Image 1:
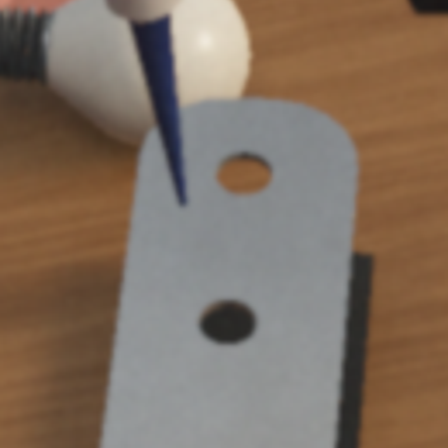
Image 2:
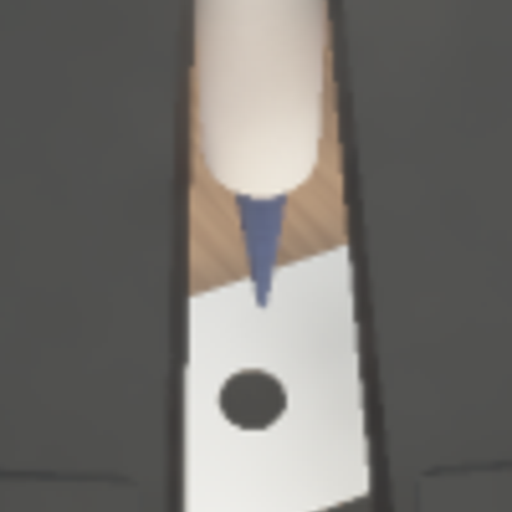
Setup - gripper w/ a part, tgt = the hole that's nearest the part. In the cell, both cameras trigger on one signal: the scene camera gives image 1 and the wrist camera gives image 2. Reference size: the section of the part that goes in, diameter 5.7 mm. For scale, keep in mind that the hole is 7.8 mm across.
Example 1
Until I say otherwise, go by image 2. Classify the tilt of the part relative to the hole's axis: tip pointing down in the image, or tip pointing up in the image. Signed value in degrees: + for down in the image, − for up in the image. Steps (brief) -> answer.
Tip at (262, 303)
50 mm back along its center line: (260, 62)
If it were straight, that would be at (253, 146)
The difference has a component of 86.6 px up in the image
At about 11.71 px/mm, that's 86.6 / 11.71 = 7.4 mm
Its rear end leans asin(7.4 / 50) = 9° that way, so its tip points down in the image
=> 9
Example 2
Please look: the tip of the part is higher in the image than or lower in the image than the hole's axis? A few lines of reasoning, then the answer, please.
Tip at (262, 303), hole at (252, 399)
Gap along the axis ≈ 18.7 mm
Pushed straight in, it lands at (264, 341)
Its miss has a component of 58.4 px up in the image
Scale that way ≈ 8.04 px/mm
Offset = 58.4 / 8.04 = 7.3 mm
=> higher
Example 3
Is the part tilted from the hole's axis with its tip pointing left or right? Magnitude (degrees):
0°
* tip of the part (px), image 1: (182, 203)
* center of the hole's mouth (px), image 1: (227, 322)
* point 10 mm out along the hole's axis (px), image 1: (228, 273)
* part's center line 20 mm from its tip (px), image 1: (162, 89)
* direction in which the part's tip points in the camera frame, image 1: [0.22, 0.65, 0.73]
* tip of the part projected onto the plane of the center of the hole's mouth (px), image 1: (182, 296)
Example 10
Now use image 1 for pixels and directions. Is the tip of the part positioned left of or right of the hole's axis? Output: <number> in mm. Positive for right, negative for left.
-6.0
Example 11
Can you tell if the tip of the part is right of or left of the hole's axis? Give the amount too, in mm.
6.0 mm left
